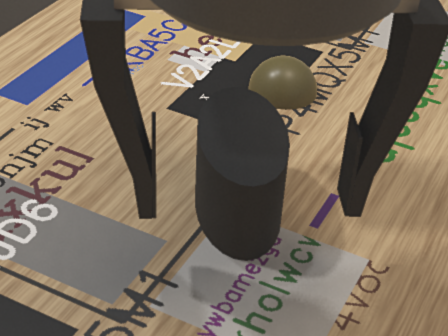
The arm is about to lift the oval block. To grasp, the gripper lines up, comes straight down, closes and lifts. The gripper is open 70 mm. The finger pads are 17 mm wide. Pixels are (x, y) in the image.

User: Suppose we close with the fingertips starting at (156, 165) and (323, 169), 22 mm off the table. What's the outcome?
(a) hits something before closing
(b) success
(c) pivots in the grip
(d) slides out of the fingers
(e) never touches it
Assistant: b
